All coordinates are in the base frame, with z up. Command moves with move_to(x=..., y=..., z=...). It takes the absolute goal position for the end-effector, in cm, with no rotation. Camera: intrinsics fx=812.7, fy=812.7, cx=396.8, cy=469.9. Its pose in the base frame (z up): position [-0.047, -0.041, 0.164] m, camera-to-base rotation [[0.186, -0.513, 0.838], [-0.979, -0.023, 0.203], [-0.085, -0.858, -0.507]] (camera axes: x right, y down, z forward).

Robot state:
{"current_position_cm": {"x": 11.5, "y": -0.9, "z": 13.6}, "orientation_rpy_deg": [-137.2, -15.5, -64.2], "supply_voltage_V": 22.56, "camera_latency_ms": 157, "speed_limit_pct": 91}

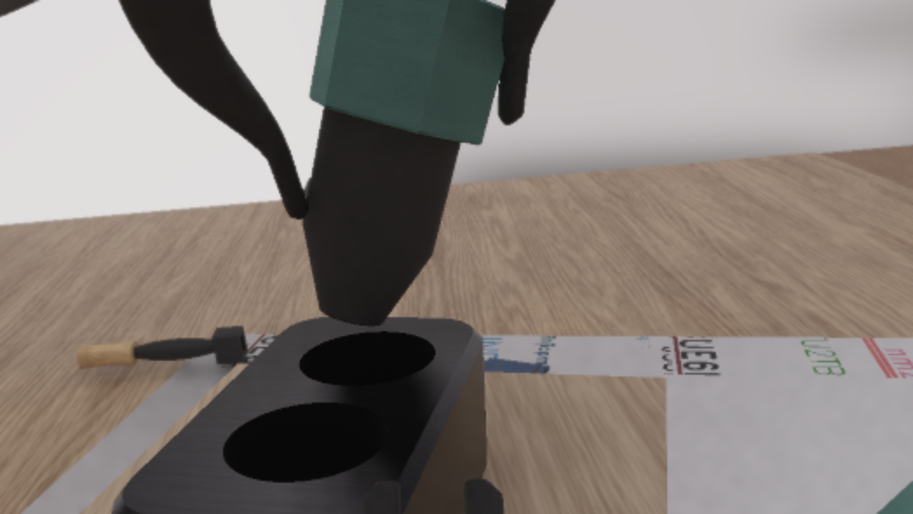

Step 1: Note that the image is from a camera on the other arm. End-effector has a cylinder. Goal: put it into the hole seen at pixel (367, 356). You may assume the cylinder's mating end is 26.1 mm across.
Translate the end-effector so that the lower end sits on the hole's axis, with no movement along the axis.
move_to(x=10.3, y=-1.5, z=13.6)
